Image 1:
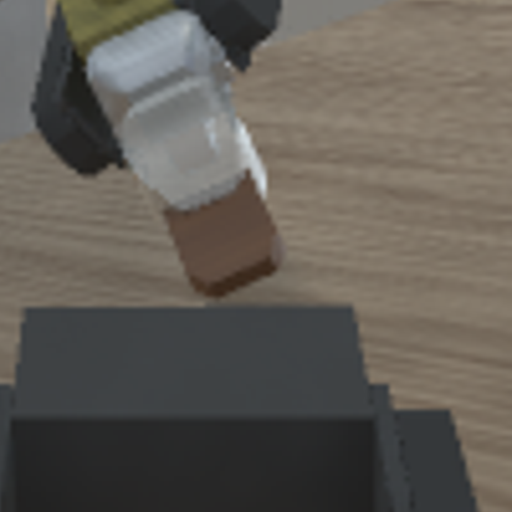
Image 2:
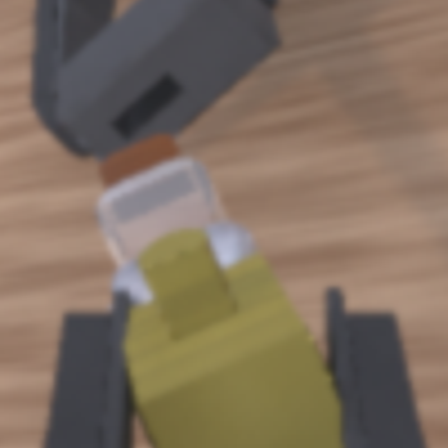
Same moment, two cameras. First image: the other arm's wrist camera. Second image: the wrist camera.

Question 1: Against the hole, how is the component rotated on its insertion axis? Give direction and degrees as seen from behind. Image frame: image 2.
Clockwise 21°
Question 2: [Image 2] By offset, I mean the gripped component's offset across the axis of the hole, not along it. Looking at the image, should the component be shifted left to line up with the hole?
No
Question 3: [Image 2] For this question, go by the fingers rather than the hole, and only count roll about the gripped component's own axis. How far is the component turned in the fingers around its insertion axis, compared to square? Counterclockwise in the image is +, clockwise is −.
21°
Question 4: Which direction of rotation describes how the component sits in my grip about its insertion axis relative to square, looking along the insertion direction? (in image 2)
Counterclockwise
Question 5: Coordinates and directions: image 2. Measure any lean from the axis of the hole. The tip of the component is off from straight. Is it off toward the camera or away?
away
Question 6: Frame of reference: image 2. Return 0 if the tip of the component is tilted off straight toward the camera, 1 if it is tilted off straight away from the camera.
1
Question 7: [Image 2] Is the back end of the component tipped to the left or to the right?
right
